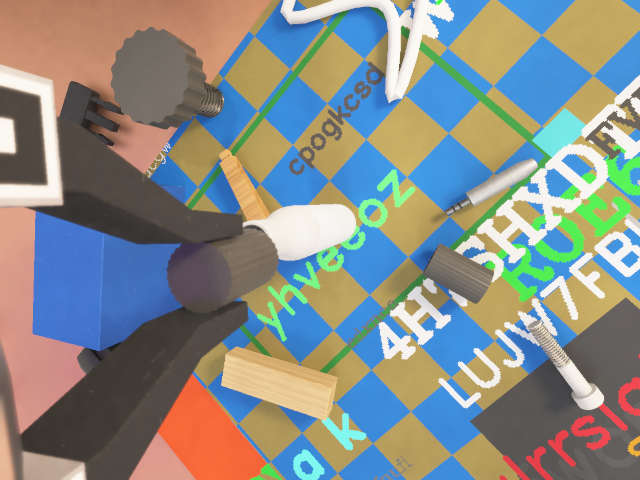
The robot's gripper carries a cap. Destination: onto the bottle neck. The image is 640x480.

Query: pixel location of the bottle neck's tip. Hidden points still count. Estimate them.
(252, 241)
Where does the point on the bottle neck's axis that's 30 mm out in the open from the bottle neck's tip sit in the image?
(199, 253)
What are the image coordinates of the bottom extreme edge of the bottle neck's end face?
(257, 262)
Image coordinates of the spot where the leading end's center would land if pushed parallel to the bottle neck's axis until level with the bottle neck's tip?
(253, 256)
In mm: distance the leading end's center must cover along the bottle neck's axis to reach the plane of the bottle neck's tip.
1.3 mm
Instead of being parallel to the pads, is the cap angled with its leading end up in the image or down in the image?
up
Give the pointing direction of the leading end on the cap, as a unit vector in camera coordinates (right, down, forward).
[0.29, -0.10, 0.95]
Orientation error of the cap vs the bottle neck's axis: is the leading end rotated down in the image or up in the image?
up
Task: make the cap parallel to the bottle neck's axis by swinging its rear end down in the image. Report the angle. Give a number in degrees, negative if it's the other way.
-1.8
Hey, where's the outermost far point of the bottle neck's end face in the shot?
(233, 246)
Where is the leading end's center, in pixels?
(251, 257)
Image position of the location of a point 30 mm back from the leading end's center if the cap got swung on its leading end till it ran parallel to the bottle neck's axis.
(198, 273)
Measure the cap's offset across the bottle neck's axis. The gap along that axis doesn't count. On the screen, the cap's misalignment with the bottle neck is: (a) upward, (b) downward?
(b) downward
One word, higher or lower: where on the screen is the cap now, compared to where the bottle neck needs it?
lower
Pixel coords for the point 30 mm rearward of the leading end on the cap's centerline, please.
(198, 277)
